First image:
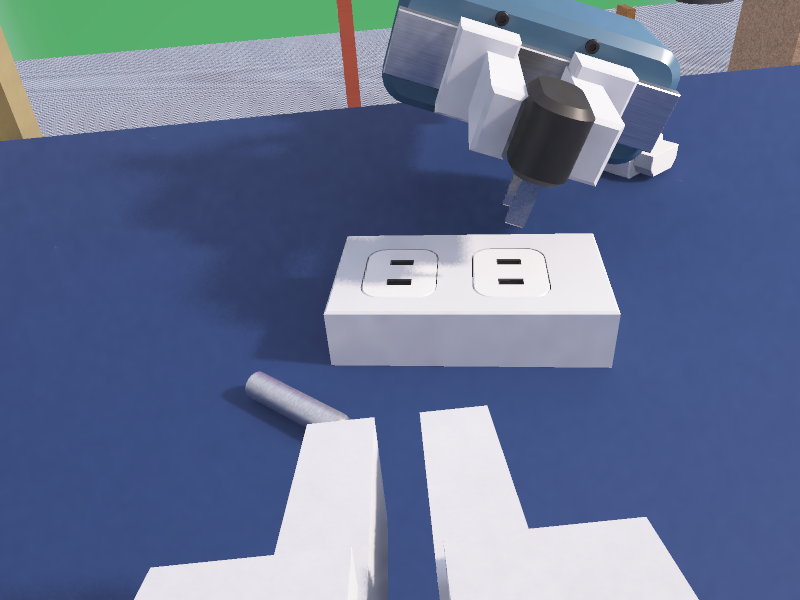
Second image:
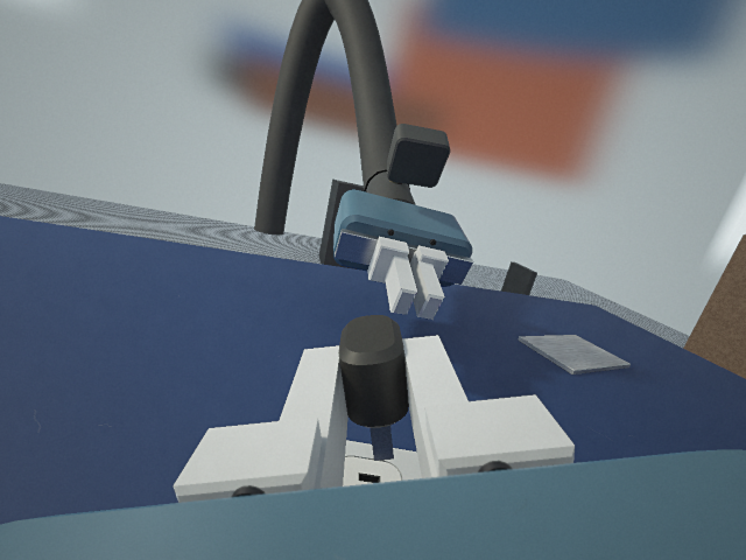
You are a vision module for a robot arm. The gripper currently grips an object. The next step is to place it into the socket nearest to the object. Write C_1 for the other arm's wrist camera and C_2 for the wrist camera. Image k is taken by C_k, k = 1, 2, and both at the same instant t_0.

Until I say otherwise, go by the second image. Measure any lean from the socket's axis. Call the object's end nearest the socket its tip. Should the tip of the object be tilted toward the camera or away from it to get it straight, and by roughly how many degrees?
Toward the camera, 4°
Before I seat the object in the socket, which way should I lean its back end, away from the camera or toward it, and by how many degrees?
Away from the camera, by 4 degrees.
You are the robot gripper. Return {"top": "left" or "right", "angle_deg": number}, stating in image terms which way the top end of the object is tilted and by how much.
{"top": "left", "angle_deg": 18}
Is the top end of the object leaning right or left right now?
Left
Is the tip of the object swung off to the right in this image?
Yes.
